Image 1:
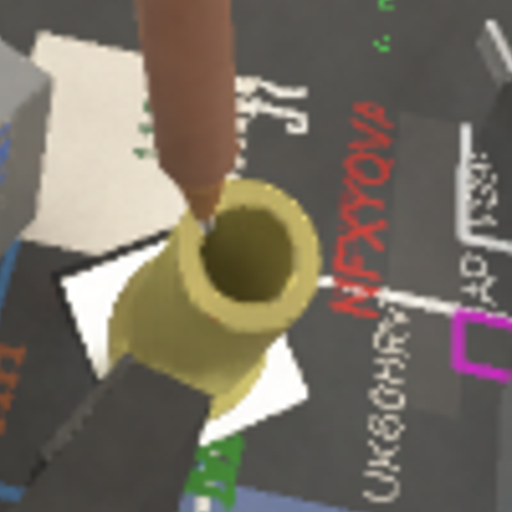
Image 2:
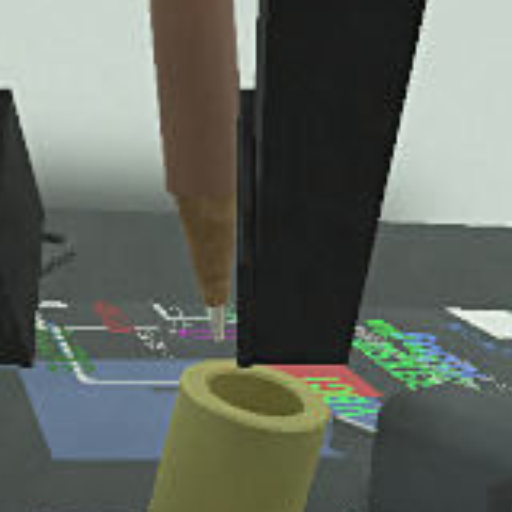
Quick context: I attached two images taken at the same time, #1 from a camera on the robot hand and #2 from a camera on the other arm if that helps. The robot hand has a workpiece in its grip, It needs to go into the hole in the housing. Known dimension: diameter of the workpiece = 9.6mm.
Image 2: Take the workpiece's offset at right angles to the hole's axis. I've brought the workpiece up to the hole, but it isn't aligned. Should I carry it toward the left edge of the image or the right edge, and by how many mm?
The right edge, 6.1 mm
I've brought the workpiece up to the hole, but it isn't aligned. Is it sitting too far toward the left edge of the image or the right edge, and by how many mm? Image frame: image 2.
The left edge, 6.1 mm
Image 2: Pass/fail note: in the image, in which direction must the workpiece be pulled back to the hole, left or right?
Right
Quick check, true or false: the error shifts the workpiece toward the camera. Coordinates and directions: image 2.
True
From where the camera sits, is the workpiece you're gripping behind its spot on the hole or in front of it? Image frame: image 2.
In front
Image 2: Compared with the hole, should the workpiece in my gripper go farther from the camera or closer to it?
It should go farther from the camera.
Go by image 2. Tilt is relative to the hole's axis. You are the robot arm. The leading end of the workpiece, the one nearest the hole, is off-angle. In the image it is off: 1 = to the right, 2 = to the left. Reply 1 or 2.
1
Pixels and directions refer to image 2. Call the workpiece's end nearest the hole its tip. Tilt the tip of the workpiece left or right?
Left
